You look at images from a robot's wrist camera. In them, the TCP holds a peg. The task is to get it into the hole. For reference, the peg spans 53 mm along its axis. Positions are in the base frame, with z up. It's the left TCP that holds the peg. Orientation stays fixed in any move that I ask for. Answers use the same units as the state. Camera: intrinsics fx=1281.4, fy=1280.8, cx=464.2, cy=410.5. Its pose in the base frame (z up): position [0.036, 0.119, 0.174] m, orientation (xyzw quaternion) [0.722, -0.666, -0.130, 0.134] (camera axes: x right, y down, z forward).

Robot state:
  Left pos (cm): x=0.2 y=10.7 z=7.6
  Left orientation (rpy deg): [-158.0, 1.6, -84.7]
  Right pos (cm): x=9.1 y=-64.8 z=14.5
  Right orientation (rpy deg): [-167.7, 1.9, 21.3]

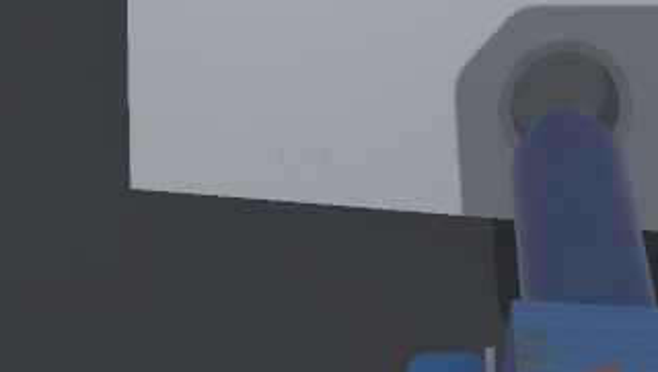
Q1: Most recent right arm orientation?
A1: [-167.7, 1.9, 21.3]

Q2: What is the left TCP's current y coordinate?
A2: 10.7

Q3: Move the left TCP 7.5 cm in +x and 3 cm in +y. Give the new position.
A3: x=7.7 y=13.7 z=7.6

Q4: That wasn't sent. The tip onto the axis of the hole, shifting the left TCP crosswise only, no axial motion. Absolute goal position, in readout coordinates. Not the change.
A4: x=0.3 y=10.6 z=7.6
